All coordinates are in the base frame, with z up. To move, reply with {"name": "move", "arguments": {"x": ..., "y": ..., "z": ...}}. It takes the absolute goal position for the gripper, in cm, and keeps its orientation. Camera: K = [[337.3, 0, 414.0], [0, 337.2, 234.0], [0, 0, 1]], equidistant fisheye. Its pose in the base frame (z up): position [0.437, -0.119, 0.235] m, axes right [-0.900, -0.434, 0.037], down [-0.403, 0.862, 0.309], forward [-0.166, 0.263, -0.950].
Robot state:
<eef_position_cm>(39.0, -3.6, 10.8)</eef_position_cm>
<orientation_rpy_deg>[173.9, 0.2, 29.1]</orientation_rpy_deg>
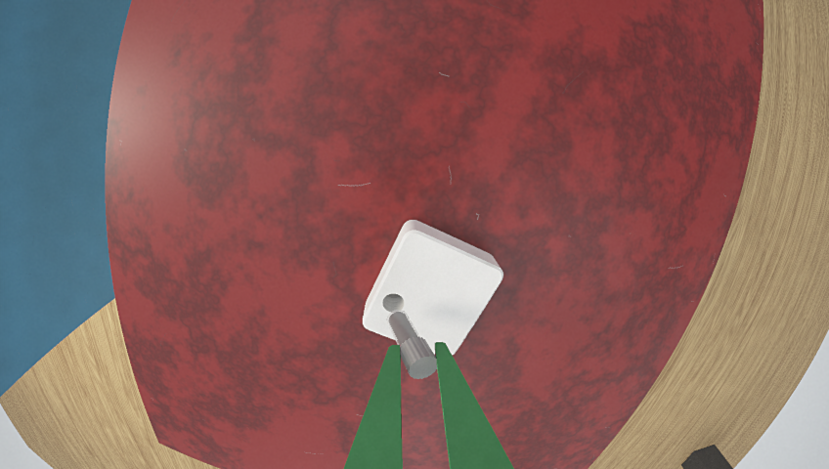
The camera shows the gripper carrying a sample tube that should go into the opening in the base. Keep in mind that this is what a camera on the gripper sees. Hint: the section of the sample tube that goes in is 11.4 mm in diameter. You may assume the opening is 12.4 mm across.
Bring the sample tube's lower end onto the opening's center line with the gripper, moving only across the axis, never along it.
{"name": "move", "arguments": {"x": 39.2, "y": -3.6, "z": 10.8}}

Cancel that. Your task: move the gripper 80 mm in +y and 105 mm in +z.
{"name": "move", "arguments": {"x": 39.0, "y": 4.4, "z": 21.3}}

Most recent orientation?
[173.9, 0.2, 29.1]
